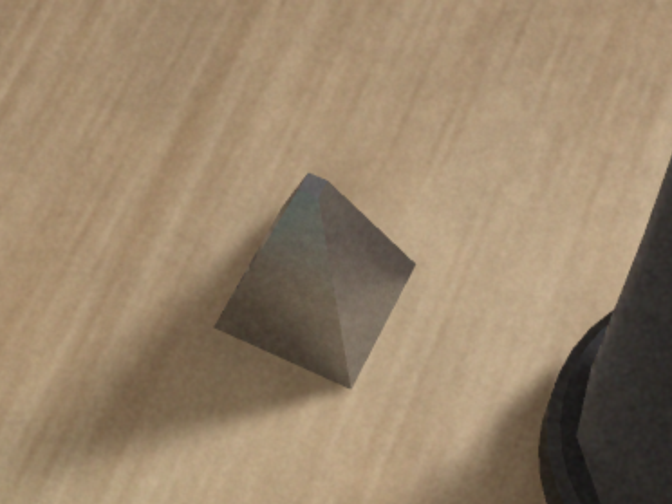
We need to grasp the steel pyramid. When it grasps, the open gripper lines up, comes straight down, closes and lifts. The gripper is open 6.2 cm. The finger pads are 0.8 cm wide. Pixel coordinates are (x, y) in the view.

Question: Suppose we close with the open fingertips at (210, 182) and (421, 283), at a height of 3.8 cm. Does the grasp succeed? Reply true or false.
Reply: true
